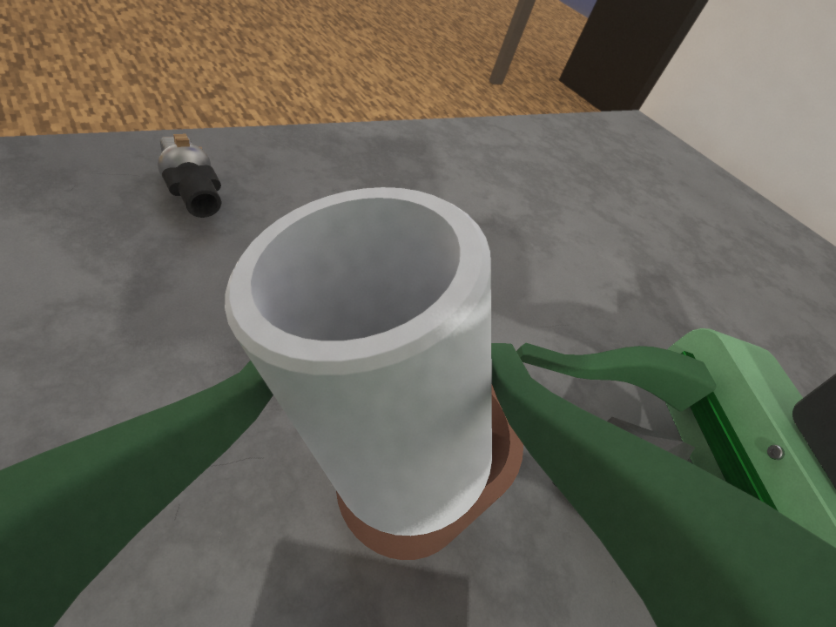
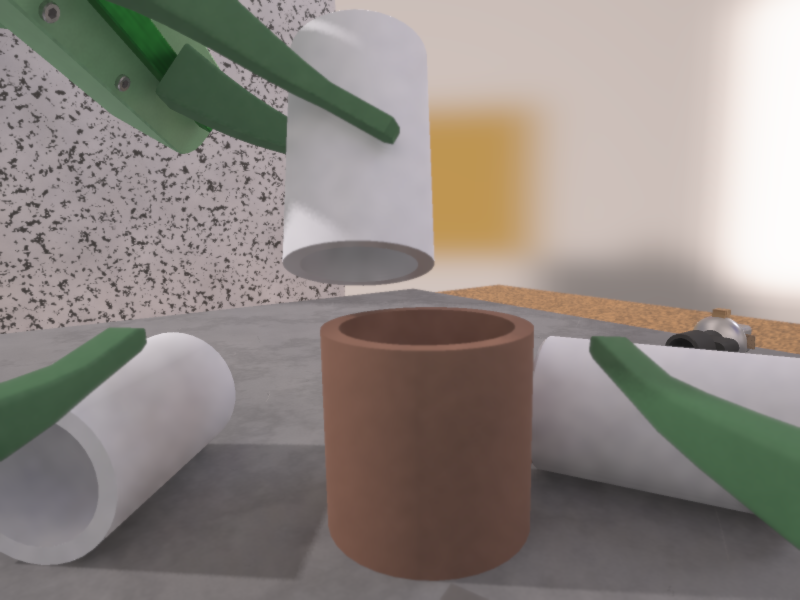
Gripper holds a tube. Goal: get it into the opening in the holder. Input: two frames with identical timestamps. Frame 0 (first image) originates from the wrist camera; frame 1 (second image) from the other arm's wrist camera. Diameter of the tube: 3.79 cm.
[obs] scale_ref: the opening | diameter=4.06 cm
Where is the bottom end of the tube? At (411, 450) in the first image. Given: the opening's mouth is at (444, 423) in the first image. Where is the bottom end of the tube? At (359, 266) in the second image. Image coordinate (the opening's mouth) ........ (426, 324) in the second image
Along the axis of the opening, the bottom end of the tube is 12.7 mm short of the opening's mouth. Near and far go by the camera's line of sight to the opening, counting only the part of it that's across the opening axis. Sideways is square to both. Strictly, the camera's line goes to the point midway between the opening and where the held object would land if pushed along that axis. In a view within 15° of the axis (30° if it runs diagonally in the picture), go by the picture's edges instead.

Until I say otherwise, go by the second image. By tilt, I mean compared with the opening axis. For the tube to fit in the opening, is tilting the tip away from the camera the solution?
Yes
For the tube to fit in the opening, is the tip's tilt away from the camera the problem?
No
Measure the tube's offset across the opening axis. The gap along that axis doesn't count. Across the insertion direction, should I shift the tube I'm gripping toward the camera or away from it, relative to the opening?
I should shift it toward the camera.
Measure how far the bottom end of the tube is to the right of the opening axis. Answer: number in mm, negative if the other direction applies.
-15.9
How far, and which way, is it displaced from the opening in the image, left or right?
15.9 mm left
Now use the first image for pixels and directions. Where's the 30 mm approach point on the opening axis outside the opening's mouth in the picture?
(482, 364)
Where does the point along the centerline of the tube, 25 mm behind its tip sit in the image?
(394, 394)
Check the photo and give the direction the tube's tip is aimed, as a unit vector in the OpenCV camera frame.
[0.12, 0.67, 0.73]
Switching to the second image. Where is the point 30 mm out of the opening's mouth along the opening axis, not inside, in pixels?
(424, 193)
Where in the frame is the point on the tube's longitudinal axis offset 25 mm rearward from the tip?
(359, 175)
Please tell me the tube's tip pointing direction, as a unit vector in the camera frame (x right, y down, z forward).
[0.02, 0.97, -0.23]
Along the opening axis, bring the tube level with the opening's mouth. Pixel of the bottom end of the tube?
(360, 315)
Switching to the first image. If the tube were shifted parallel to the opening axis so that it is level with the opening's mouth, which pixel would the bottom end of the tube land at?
(398, 472)
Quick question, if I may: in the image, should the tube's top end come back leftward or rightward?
It should come back 19° rightward.
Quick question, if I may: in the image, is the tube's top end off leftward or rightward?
It is off 19° leftward.
